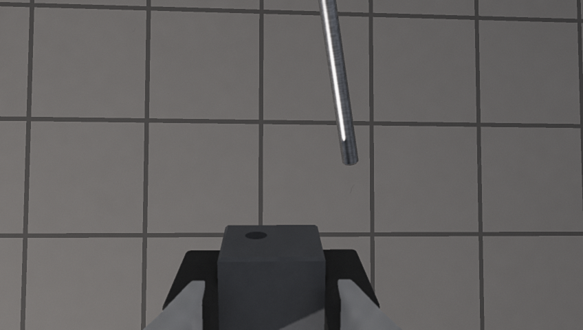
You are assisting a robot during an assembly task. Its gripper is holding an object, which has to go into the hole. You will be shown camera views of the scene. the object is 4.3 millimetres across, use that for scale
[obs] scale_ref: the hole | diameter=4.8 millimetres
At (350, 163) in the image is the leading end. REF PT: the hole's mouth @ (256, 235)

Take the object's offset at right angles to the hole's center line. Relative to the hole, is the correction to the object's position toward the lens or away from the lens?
Toward the lens

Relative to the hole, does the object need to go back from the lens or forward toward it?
Forward toward the lens, 31.4 mm.

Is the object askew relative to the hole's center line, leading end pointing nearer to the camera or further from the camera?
Further

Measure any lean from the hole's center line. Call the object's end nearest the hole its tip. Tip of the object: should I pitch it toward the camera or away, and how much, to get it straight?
Toward, 4°

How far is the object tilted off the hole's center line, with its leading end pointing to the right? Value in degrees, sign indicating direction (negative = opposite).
10

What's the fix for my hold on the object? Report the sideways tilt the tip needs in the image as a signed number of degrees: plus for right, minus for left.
-10°
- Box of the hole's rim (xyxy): [245, 231, 267, 239]
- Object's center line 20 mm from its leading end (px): (340, 89)
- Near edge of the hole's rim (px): (255, 239)
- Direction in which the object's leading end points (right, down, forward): [0.17, 0.94, 0.29]
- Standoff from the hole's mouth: 8.9 mm
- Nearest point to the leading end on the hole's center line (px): (255, 195)
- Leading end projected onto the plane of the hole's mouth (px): (349, 196)
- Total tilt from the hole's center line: 11°
